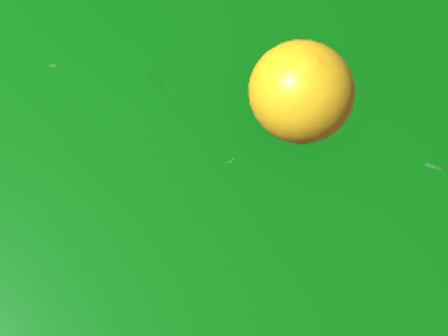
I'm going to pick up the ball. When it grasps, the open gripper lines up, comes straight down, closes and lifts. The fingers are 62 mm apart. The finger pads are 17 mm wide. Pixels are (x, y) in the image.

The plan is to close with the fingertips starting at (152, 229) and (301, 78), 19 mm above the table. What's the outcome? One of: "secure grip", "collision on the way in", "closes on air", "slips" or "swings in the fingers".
collision on the way in
